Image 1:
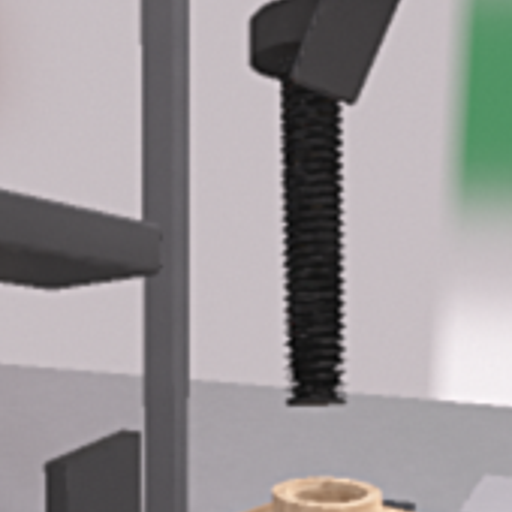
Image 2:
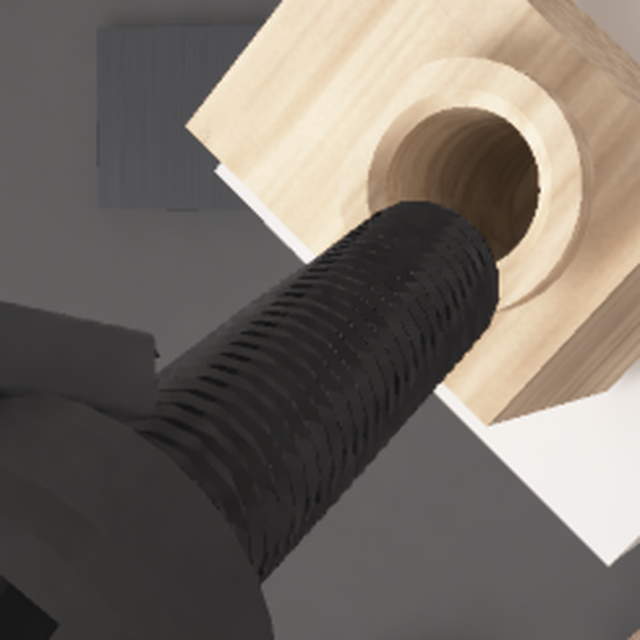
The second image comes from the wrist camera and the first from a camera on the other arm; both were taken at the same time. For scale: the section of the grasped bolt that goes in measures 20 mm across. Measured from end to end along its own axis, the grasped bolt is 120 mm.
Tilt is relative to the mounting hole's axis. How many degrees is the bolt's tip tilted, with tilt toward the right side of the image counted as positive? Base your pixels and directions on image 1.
3°

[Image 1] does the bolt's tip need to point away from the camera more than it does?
yes

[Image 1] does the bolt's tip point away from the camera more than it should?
no

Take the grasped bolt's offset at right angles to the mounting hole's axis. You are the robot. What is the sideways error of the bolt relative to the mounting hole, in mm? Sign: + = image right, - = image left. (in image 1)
-4.1 mm

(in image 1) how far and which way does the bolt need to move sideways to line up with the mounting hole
4.1 mm right

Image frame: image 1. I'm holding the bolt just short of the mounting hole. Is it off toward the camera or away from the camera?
It's off away from the camera.

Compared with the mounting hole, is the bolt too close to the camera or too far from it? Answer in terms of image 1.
Too far

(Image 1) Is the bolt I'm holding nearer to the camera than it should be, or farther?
It's farther than it should be.
